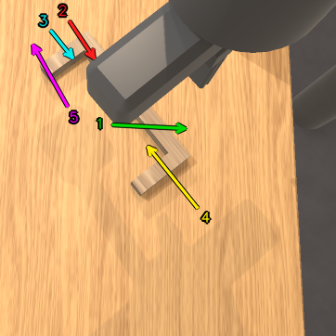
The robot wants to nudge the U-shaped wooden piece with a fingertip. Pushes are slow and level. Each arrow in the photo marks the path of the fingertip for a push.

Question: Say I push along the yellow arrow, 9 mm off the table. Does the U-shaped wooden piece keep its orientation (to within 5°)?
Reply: Yes
